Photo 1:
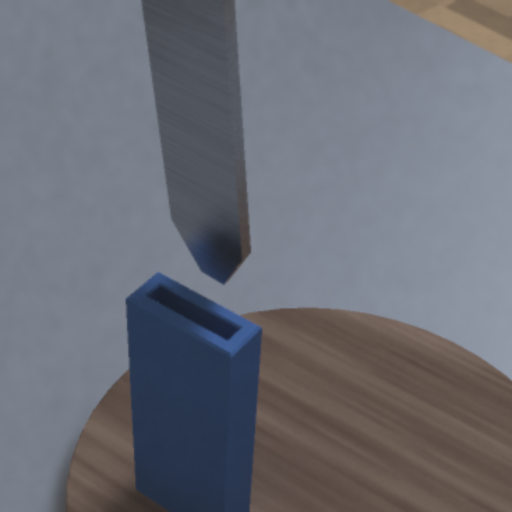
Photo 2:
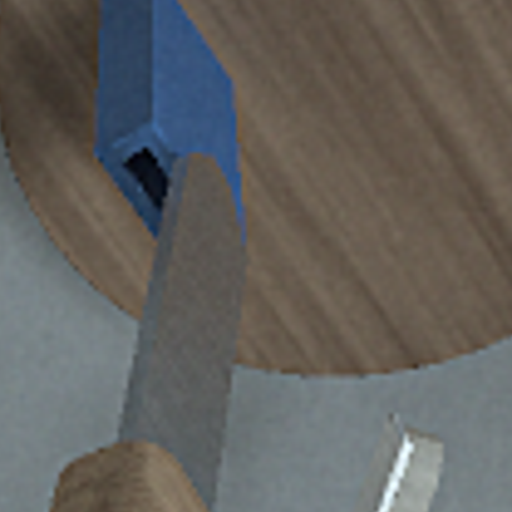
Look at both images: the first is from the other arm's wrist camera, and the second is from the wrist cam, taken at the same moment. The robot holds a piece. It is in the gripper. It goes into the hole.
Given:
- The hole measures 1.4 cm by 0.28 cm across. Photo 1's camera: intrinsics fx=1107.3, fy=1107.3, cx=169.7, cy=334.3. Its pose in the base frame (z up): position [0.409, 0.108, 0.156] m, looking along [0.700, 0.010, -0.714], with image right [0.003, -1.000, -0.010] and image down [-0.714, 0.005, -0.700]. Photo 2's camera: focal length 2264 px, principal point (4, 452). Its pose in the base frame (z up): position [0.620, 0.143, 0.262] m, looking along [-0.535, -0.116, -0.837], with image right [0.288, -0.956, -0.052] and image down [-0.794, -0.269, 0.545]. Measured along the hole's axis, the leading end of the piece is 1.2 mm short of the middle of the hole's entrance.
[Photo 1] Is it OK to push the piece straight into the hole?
No. Swing the piece's rear end 5° to the right and 3° further from the camera, pivoting on its tip. Turn it 5° anticlockwise, as seen from its rear end. Move the piece 3 mm to the left and 6 mm nearer to the camera. Then slide it straight in.
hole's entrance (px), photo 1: (193, 311)
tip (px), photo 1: (214, 276)
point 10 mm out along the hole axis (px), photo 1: (193, 256)
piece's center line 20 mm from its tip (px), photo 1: (203, 167)
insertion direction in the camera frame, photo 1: [0.01, 0.70, 0.71]
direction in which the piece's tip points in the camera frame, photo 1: [0.10, 0.66, 0.75]
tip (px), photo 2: (217, 172)
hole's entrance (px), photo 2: (171, 206)
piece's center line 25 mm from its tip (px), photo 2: (197, 295)
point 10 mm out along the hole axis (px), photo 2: (172, 251)
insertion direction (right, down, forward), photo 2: [0.05, -0.54, 0.84]
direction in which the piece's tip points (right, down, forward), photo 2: [0.15, -0.56, 0.81]
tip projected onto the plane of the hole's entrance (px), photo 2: (217, 167)
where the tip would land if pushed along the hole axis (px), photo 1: (214, 282)
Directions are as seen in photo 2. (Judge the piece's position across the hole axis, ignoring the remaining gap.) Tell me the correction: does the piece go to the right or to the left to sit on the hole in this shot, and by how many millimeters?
To the left, 5 millimeters
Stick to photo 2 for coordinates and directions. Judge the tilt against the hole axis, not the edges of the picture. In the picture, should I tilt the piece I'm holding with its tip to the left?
Yes
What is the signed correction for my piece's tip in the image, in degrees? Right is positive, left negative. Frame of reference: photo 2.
-6°
